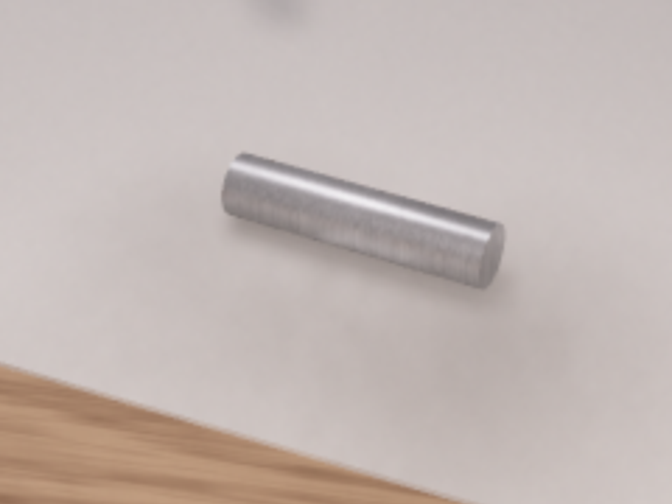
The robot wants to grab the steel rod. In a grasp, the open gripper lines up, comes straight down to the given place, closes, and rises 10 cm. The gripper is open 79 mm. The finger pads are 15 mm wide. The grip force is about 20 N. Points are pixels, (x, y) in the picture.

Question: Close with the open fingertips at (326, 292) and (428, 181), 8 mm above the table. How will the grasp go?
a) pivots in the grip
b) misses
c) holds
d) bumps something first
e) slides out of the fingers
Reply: c
